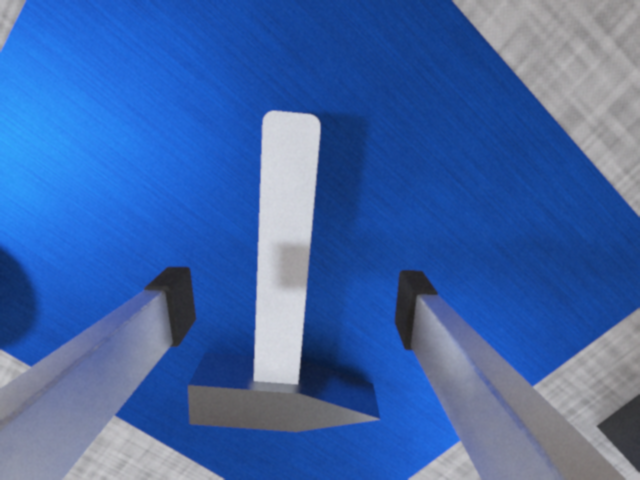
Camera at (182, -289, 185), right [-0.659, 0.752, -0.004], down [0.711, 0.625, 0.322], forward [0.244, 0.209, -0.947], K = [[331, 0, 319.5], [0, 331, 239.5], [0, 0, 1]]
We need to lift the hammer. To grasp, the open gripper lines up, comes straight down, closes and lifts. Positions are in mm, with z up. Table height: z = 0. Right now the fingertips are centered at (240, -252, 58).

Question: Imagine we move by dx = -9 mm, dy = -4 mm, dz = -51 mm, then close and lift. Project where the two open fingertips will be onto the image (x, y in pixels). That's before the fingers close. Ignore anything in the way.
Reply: (229, 236) and (383, 238)

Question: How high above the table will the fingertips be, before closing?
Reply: 7 mm

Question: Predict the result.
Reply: It swings in the fingers, since they grip too far from its center of mass.

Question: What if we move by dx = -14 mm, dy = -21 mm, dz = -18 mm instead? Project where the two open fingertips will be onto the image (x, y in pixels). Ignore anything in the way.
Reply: (186, 227) and (377, 230)

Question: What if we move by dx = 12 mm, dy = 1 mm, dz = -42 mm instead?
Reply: (210, 272) and (365, 275)

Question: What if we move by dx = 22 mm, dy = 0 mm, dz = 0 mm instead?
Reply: (165, 327) and (360, 330)

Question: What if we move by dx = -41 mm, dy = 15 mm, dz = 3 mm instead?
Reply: (281, 251) and (499, 254)
